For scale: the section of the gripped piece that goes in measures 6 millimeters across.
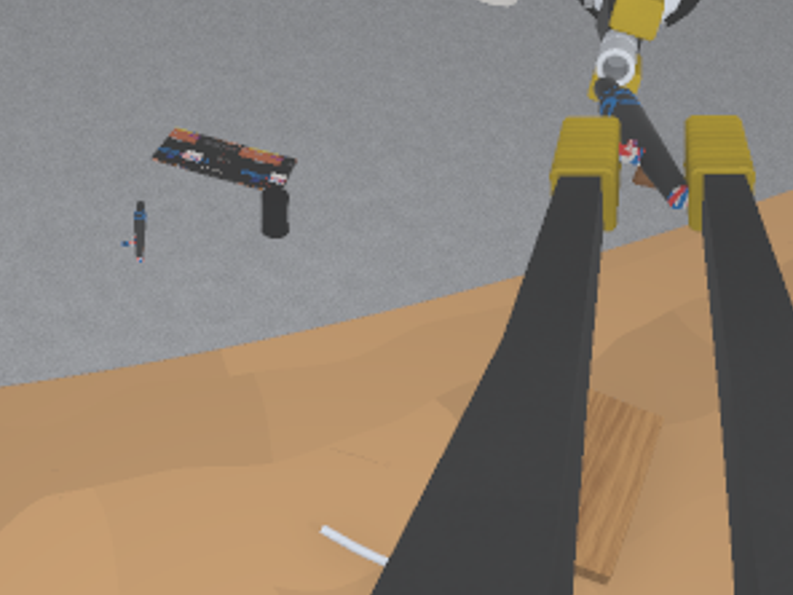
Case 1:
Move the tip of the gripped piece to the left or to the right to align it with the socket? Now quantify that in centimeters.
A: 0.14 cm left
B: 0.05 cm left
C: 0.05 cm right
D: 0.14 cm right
D

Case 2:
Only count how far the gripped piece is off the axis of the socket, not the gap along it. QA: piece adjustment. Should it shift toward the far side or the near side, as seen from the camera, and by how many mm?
Near side, 3.4 mm

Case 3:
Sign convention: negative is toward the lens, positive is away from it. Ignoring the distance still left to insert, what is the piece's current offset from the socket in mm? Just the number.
3.4

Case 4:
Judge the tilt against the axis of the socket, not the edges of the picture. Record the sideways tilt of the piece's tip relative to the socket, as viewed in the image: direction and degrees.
Left, 17.7°

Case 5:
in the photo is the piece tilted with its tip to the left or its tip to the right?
left
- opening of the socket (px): (615, 68)
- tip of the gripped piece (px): (605, 87)
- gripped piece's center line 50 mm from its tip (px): (673, 187)
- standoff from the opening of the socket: 0.57 cm
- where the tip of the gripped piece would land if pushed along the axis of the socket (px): (607, 80)
